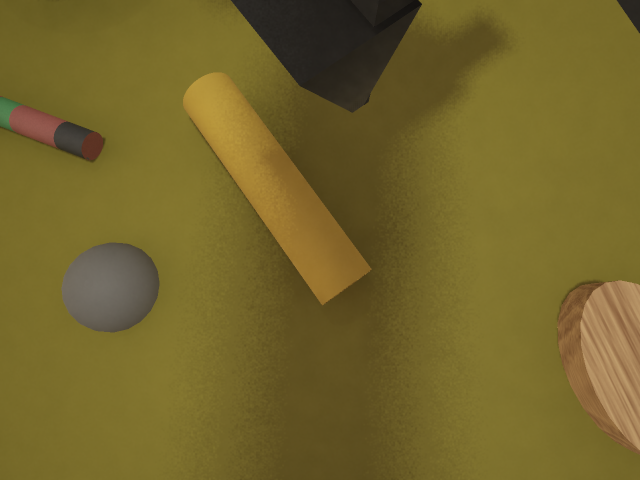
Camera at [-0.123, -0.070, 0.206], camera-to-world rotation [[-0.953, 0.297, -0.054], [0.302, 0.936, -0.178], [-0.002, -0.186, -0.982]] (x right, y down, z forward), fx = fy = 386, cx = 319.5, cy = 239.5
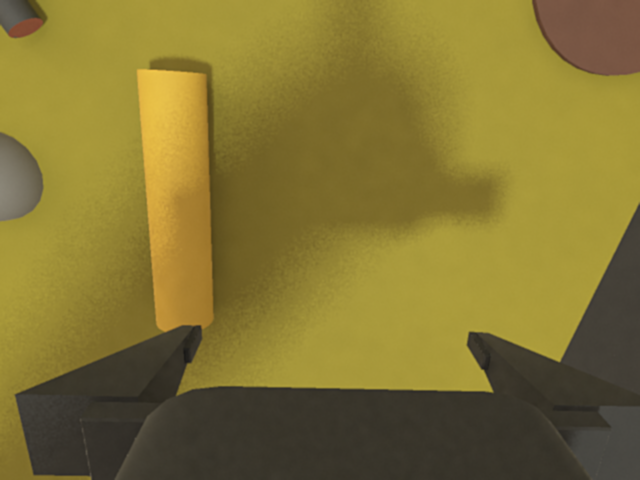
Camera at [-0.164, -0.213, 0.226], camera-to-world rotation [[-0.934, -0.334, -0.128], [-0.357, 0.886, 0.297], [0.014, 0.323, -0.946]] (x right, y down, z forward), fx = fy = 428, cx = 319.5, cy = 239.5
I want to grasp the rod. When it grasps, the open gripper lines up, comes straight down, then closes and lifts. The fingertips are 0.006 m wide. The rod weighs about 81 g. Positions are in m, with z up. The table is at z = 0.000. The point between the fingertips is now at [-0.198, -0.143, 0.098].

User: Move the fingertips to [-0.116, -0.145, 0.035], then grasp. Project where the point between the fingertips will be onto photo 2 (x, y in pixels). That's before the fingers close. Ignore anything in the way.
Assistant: [163, 202]

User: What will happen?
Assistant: The fingers miss it, and close on air.

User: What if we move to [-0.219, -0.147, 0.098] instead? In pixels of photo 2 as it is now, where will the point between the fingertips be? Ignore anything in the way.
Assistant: [394, 343]

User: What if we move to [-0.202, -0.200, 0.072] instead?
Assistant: [398, 171]
